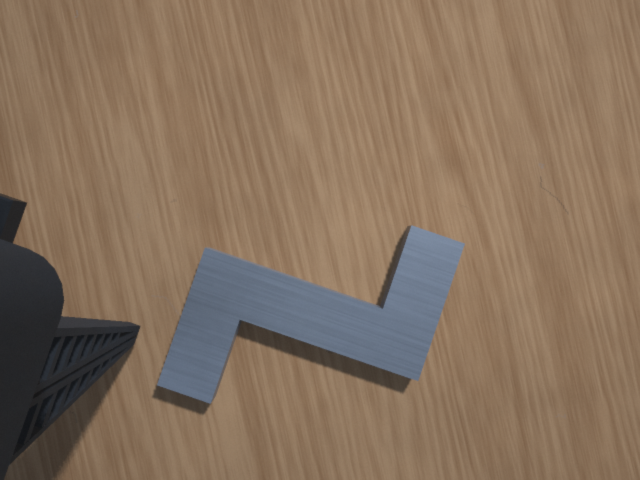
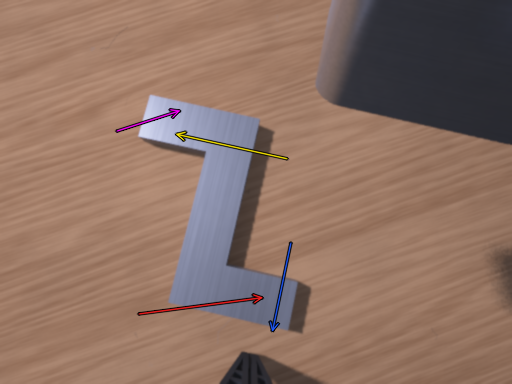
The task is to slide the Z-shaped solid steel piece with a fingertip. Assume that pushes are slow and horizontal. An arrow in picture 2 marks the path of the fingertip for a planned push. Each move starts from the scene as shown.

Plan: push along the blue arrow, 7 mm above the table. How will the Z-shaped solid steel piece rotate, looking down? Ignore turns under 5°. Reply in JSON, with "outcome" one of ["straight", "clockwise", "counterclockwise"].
{"outcome": "clockwise"}

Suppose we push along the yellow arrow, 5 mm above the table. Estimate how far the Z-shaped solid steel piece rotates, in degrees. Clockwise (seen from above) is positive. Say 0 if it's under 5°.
-35

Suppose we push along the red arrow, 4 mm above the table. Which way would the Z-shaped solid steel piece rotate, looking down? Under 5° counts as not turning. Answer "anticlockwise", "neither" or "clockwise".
anticlockwise
